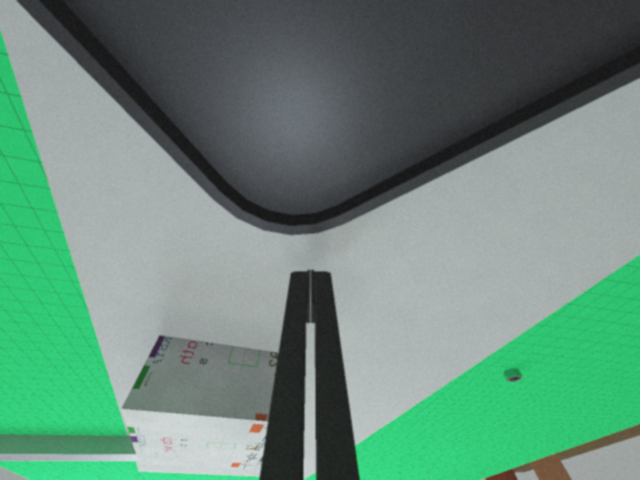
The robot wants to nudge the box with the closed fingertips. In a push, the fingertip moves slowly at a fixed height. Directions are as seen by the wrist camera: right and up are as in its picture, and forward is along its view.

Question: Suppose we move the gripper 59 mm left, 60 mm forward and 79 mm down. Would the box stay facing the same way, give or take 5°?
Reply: Yes

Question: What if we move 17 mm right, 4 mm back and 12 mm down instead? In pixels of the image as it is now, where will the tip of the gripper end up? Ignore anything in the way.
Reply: (351, 309)

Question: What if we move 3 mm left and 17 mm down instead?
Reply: (303, 317)
